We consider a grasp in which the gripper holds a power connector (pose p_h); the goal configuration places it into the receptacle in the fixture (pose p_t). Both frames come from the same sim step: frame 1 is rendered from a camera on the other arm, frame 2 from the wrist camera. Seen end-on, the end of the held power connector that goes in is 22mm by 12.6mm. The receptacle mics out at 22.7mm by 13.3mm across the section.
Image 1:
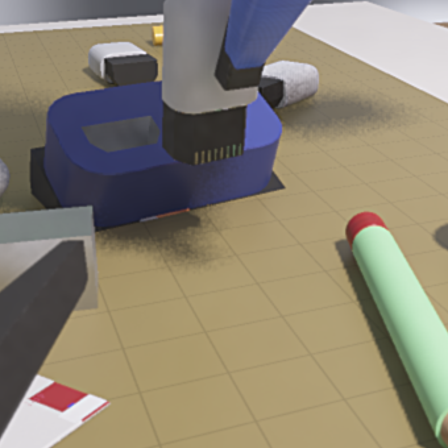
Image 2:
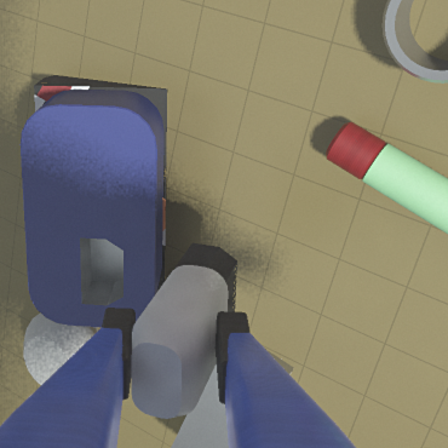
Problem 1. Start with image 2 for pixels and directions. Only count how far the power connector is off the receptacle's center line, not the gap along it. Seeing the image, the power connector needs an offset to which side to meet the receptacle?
The left

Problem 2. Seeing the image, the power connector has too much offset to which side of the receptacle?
The right

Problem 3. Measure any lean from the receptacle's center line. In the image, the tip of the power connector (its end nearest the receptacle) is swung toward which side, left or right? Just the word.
right

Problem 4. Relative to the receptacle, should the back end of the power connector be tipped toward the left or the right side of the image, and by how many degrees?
Toward the right side, 13 degrees

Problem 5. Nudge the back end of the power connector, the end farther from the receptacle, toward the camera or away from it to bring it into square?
Toward the camera

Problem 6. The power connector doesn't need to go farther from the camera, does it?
Yes, it does.
